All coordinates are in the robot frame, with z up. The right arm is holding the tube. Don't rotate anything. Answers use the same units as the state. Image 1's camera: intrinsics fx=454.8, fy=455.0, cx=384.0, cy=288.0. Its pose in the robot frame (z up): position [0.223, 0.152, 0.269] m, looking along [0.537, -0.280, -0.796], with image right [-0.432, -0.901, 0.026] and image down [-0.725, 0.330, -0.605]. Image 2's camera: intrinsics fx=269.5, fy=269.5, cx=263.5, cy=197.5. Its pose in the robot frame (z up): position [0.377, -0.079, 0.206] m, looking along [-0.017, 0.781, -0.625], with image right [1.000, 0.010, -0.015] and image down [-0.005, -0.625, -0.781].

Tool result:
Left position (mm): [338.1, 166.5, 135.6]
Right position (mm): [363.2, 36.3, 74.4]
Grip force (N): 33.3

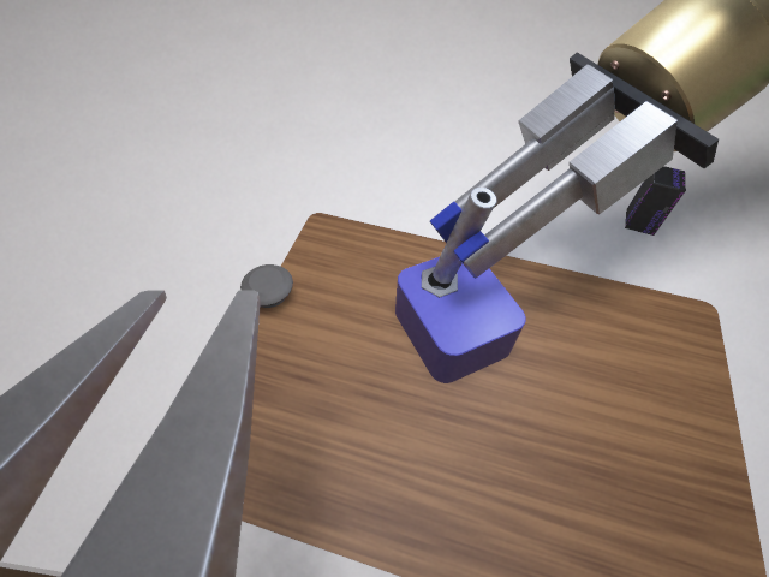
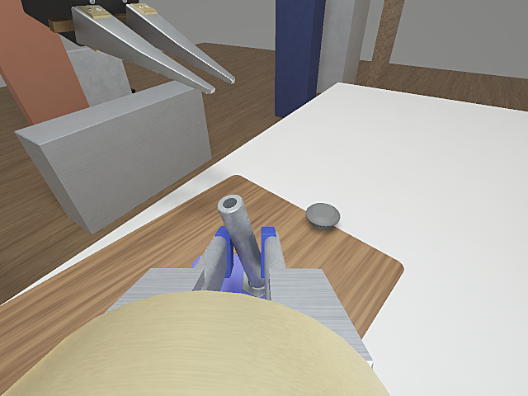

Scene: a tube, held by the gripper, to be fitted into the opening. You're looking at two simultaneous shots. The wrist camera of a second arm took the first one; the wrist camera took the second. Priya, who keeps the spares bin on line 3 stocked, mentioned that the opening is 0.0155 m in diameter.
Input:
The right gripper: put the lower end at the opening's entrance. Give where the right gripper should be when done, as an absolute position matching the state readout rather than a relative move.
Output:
[363.1, 38.4, 69.7]
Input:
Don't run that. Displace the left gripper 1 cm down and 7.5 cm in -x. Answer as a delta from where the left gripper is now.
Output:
[-75.0, 0.0, -10.0]
